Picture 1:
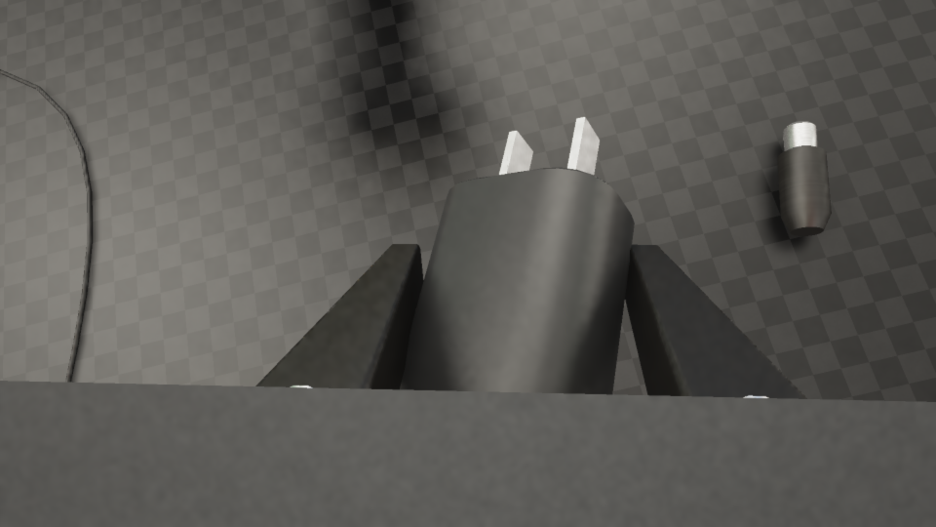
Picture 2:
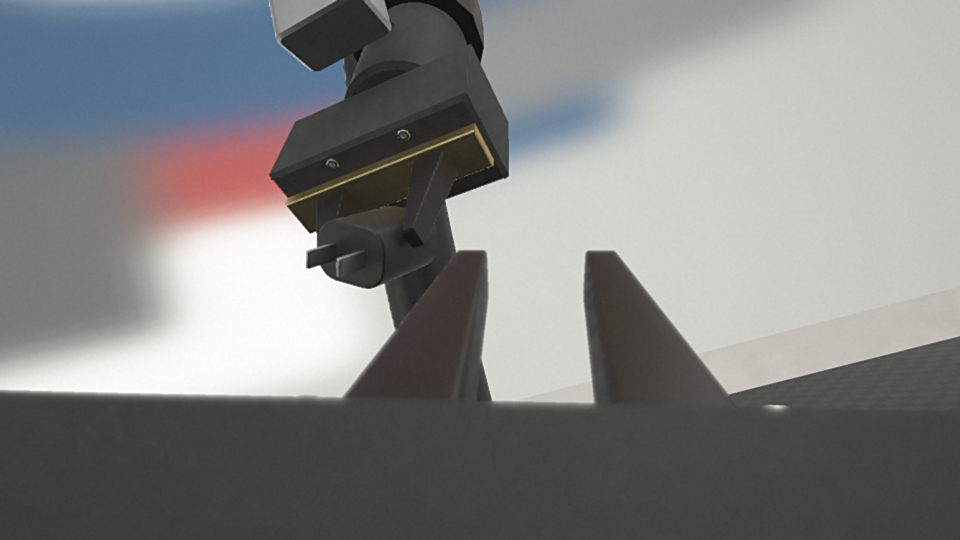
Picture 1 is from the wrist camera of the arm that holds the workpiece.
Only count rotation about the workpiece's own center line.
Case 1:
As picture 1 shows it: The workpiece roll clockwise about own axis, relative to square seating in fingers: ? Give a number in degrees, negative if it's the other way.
-28.2

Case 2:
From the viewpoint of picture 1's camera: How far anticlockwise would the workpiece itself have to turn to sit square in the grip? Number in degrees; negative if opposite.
-28.2
